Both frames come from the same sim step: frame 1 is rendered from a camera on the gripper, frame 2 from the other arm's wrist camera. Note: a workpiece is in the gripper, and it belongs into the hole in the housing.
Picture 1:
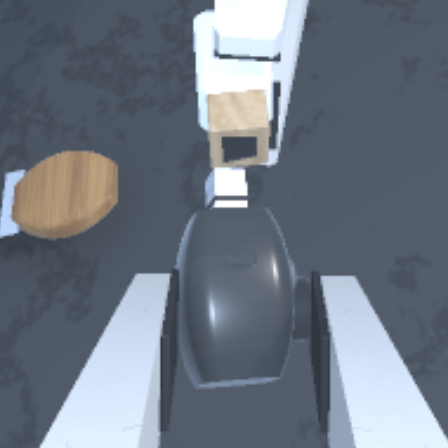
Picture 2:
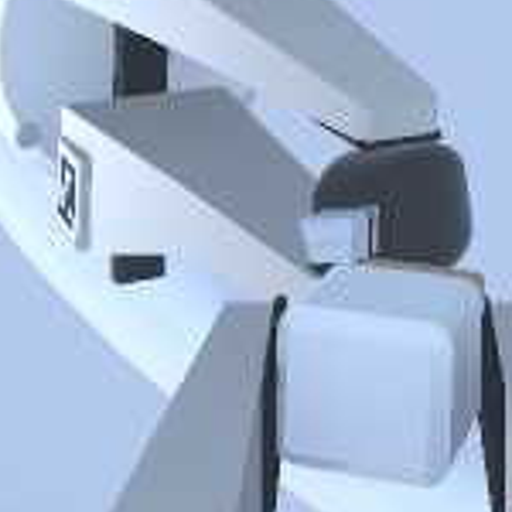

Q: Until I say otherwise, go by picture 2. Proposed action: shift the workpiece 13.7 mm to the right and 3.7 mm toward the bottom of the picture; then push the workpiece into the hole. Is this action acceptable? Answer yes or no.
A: No. Swing the workpiece's rear end 14 degrees to the left, pivoting on its tip. Roll it 11 degrees anticlockwise, as seen from its rear end. Then make that move, and push it straight in.
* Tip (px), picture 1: (225, 173)
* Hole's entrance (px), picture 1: (239, 148)
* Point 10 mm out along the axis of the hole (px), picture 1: (245, 206)
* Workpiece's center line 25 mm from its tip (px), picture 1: (236, 368)
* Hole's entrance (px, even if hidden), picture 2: (421, 316)
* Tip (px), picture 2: (327, 241)
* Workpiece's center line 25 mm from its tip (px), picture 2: (427, 197)
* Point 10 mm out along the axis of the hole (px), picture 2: (442, 288)
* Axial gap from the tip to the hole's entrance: 11.2 mm
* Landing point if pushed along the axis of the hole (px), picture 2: (296, 267)
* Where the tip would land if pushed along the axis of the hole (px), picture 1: (220, 106)
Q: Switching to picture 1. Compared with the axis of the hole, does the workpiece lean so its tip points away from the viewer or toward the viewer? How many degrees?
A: Toward, 14 degrees
